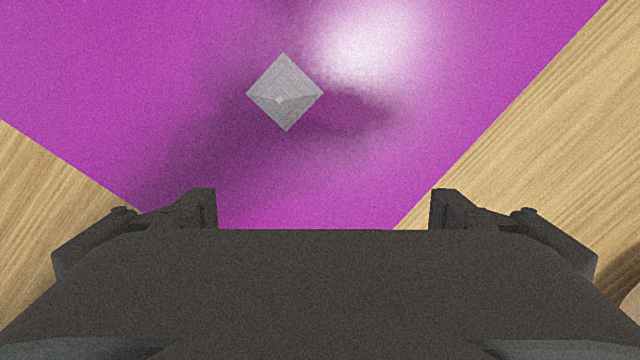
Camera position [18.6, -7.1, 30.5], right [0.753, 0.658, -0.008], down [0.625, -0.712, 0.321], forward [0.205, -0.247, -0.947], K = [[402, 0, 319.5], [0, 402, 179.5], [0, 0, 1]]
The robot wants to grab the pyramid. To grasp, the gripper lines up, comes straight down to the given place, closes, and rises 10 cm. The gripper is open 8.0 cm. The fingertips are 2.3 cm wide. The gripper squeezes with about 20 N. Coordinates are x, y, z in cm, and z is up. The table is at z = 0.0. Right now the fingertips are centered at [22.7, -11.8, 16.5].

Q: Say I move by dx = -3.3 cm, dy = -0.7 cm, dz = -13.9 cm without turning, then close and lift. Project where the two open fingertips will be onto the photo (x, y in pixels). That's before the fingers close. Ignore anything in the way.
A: [223, 113] and [338, 113]

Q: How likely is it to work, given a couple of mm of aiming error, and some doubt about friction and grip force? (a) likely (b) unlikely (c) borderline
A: c

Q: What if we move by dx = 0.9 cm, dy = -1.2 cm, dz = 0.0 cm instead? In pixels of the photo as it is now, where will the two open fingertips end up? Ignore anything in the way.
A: [217, 250] and [421, 251]

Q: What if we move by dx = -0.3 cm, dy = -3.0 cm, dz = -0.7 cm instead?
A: [173, 253] and [366, 253]
